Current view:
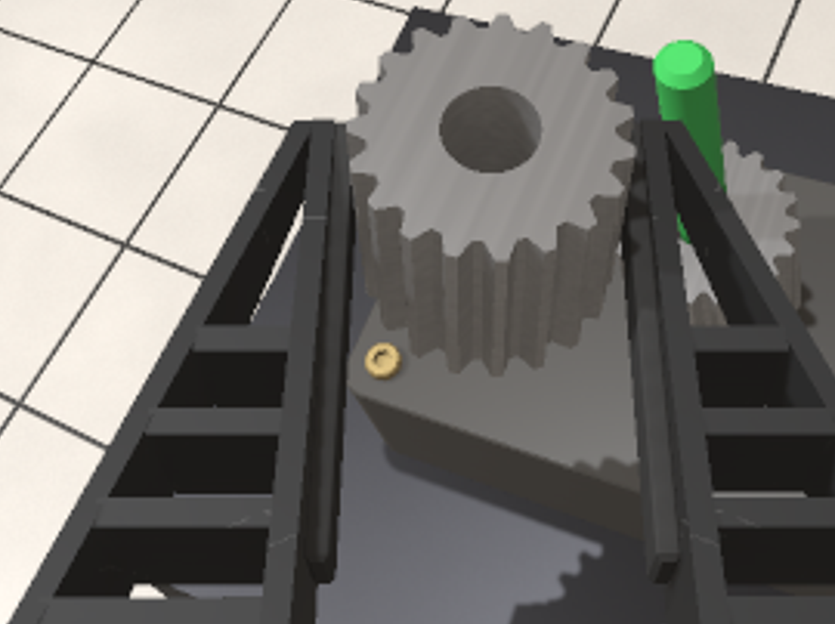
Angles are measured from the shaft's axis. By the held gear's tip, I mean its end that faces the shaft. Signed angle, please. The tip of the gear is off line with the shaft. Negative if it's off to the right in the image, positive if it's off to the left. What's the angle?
11°
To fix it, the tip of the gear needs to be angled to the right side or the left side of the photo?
It needs to be angled to the right side.
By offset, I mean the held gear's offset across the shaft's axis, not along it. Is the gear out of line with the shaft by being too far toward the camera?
Yes
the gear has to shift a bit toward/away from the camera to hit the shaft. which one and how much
away, 21.3 mm
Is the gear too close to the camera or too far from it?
Too close
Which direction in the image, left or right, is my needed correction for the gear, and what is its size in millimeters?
Right, 23.8 mm
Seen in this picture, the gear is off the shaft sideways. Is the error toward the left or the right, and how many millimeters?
Toward the left, 23.8 mm
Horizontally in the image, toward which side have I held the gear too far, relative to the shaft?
The left.
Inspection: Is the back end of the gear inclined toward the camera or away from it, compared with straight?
The back end is inclined 2° toward the camera.
